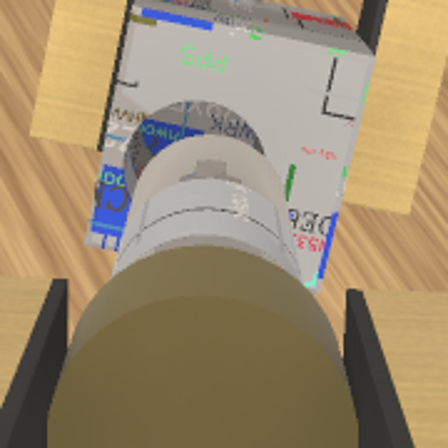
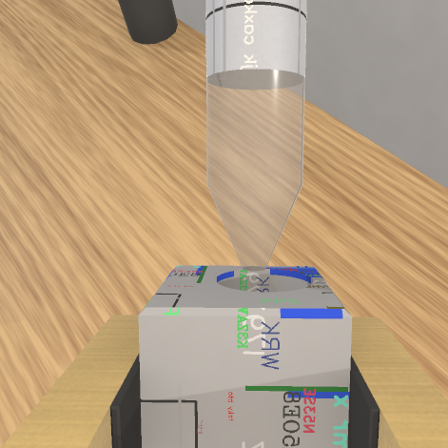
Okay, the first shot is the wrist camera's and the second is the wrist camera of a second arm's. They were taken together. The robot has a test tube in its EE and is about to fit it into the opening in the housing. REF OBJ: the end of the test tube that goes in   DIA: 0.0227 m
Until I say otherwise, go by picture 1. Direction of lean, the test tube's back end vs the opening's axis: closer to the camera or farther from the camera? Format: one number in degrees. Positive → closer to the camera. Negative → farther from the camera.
0
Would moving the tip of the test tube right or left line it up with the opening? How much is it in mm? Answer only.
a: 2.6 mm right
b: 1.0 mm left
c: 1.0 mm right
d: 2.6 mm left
d
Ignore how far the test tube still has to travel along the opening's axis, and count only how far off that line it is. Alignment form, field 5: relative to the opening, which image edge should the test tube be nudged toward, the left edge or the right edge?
Left edge
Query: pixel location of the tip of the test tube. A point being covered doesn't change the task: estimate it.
[210, 173]
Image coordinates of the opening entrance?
[194, 171]
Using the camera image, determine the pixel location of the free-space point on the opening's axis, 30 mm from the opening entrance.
[190, 227]
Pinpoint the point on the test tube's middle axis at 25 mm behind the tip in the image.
[209, 219]
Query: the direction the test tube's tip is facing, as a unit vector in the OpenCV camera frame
[0.03, -0.16, 0.99]
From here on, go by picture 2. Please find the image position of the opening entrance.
[264, 279]
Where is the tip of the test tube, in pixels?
[254, 268]
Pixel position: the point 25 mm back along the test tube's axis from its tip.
[254, 164]
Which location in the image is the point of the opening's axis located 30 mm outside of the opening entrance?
[265, 155]
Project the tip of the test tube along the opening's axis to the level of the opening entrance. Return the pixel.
[253, 279]
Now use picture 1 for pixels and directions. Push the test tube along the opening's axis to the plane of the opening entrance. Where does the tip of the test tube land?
[210, 169]
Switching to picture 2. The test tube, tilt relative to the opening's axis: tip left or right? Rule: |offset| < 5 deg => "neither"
neither
